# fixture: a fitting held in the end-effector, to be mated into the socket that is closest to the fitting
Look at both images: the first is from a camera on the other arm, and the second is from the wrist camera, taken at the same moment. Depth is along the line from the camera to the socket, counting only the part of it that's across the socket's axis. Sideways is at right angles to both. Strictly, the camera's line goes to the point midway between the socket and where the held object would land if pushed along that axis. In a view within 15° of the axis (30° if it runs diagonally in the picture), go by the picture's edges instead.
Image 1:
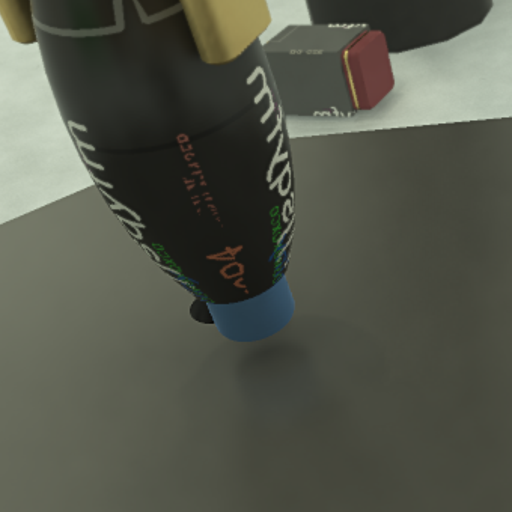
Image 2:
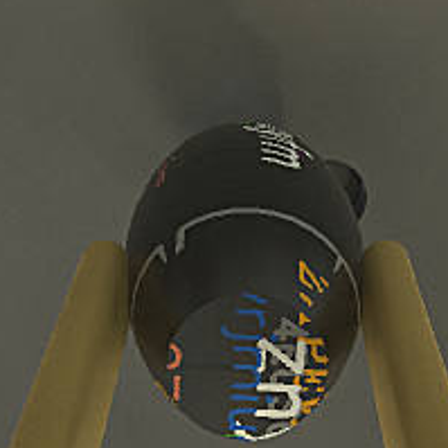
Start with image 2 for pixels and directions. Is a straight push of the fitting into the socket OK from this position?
Not yet. Swing the fitting's rear end 6.7 degrees farther from the camera, pivoting on its leading end. Move the fitting 13.4 mm right and 13.1 mm farther from the camera. Then slide it straight in.
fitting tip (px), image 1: (256, 316)
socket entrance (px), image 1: (229, 301)
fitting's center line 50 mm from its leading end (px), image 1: (166, 88)
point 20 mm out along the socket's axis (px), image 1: (200, 217)
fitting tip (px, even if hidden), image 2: (242, 162)
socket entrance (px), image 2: (323, 199)
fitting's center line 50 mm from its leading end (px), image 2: (244, 265)
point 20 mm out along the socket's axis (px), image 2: (336, 248)
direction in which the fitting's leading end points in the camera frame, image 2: [-0.02, -0.28, 0.96]
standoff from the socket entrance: 5.2 mm
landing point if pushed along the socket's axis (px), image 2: (240, 151)
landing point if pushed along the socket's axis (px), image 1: (263, 338)
